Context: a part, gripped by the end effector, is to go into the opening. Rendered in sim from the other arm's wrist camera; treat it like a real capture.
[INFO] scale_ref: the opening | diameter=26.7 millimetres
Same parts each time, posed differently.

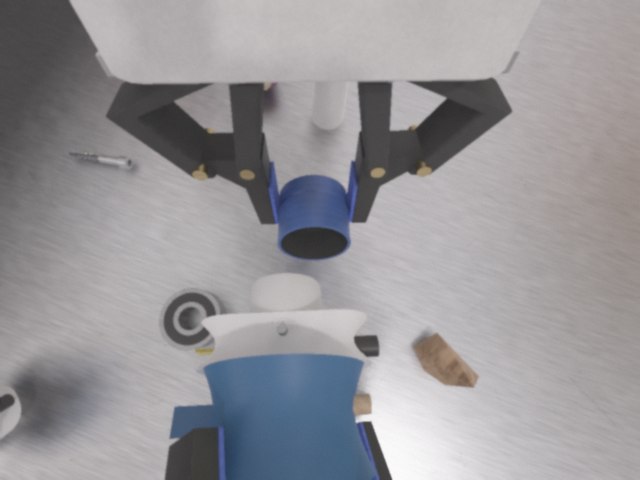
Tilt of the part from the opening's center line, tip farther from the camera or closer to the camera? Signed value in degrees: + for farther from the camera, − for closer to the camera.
1
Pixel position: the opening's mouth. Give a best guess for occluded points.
[314, 244]
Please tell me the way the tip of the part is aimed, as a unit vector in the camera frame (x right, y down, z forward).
[-0.05, -0.86, 0.50]

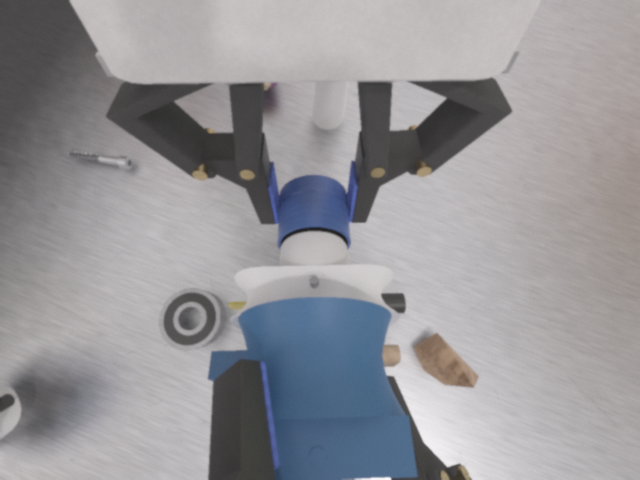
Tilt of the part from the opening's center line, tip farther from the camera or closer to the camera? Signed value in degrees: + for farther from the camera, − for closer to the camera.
0
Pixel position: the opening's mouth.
[314, 244]
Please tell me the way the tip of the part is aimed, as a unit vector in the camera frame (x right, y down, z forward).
[-0.03, -0.87, 0.49]

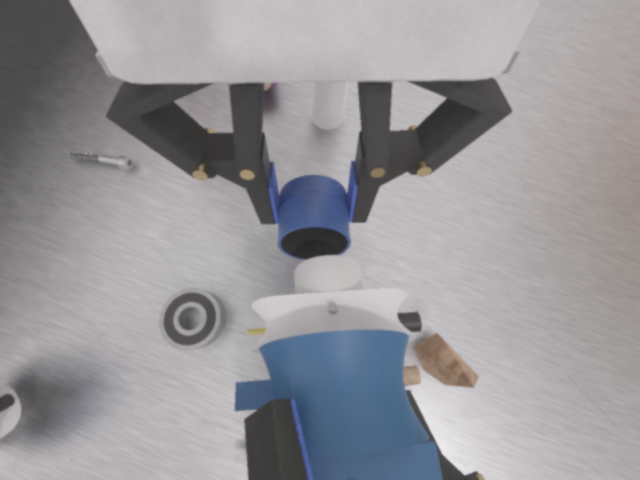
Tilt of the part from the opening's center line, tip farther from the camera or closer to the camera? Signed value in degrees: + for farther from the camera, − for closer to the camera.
-2
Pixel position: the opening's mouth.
[314, 244]
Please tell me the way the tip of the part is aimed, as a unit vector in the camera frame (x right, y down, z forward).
[-0.07, -0.89, 0.45]

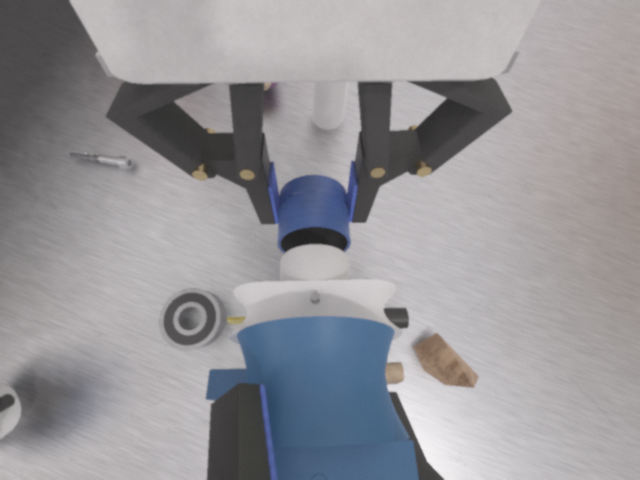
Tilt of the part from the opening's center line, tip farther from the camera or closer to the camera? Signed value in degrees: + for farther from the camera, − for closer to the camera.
0
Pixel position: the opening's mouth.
[314, 244]
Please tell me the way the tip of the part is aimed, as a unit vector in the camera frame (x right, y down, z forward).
[-0.03, -0.87, 0.49]

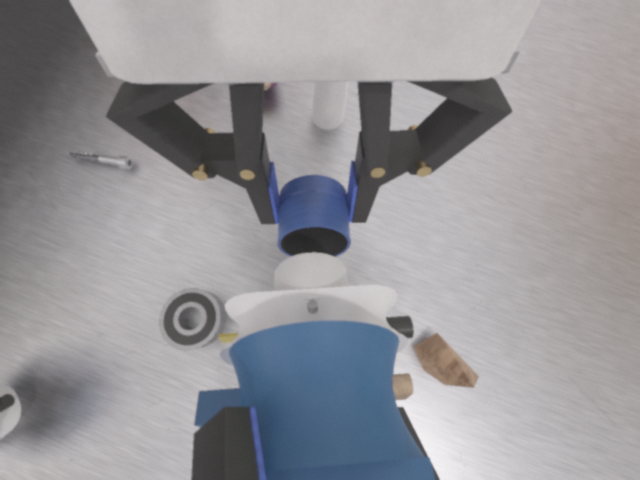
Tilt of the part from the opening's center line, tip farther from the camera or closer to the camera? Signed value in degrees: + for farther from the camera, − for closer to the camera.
6
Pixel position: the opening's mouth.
[314, 244]
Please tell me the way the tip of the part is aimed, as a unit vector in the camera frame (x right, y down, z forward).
[-0.07, -0.81, 0.58]

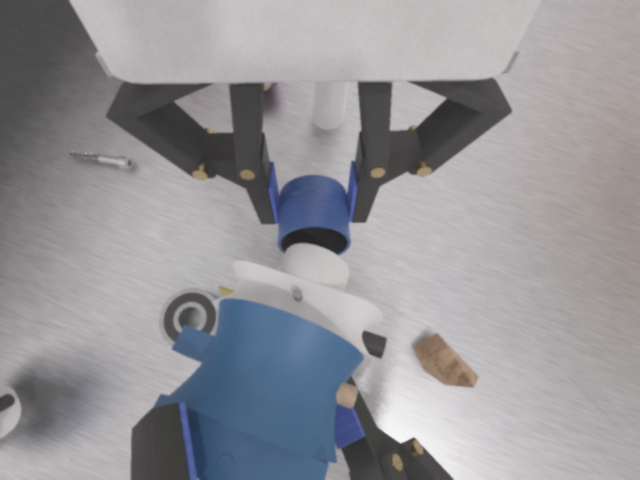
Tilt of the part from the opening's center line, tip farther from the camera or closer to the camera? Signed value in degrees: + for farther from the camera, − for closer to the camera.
1
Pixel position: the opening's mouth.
[314, 244]
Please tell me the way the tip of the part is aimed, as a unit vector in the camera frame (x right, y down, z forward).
[0.33, -0.81, 0.48]

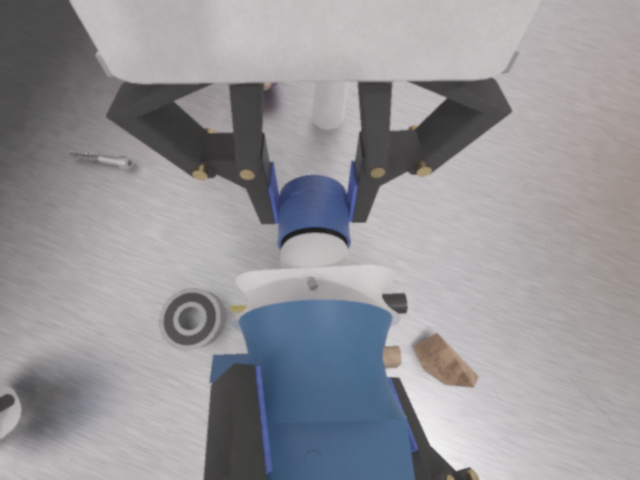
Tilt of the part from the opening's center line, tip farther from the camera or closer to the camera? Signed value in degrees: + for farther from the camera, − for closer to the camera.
0
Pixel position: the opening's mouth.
[314, 244]
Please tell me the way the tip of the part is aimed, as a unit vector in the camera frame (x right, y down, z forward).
[-0.03, -0.87, 0.49]
